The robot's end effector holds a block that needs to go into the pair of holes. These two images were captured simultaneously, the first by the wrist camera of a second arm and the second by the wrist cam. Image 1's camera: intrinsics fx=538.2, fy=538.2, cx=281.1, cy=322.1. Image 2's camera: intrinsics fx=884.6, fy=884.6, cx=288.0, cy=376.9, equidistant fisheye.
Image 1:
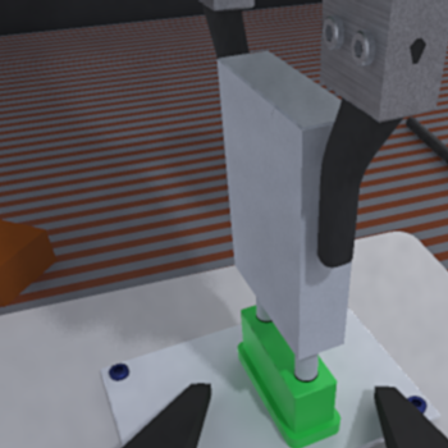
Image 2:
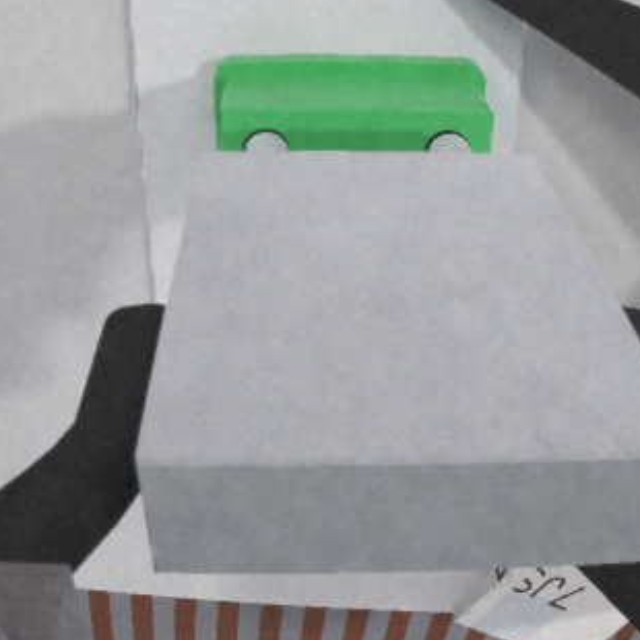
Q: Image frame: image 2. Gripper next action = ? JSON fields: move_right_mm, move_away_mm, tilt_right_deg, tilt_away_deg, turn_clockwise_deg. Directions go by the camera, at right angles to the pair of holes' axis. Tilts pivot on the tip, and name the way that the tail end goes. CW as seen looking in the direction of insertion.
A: {"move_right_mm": -0.1, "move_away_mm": -0.1, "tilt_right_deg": 0, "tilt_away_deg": 0, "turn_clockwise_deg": 0}

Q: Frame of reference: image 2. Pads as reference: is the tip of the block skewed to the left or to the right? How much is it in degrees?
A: Left, 0.1°

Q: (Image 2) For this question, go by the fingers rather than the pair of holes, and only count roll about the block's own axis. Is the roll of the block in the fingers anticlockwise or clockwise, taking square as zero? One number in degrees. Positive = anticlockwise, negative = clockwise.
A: 0.4
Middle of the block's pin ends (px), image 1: (285, 342)
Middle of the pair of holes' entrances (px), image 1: (285, 342)
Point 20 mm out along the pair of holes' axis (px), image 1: (284, 289)
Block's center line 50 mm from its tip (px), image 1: (284, 188)
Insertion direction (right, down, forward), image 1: [0.01, 0.73, 0.68]
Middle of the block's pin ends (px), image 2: (358, 150)
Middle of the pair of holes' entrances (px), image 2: (357, 150)
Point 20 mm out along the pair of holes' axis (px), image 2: (368, 209)
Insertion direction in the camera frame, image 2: [0.00, -0.60, 0.80]
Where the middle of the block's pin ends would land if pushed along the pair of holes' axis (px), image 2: (358, 150)
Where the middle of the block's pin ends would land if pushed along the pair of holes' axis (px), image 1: (285, 343)
